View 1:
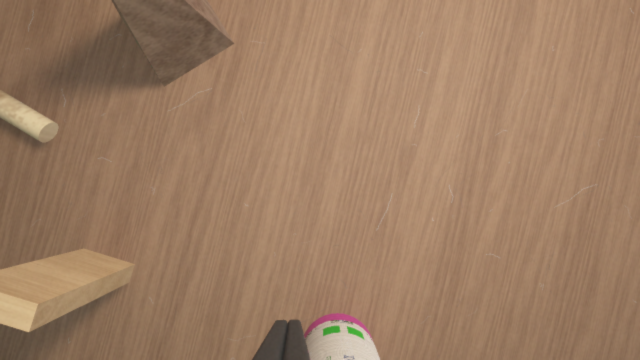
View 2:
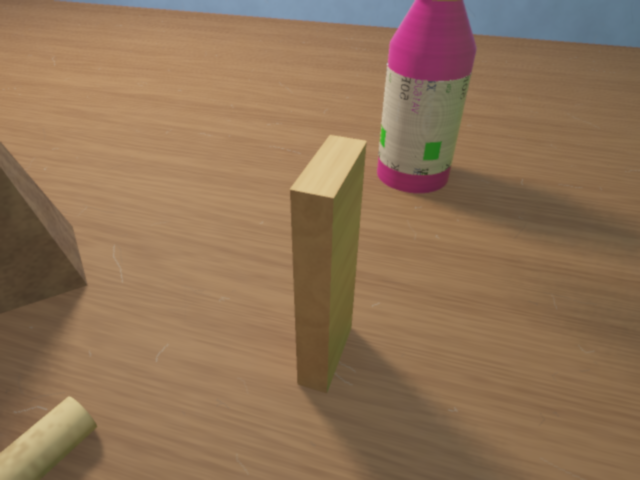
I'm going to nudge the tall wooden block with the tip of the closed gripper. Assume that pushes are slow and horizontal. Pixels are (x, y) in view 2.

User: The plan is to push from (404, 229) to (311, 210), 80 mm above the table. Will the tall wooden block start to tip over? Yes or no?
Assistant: Yes
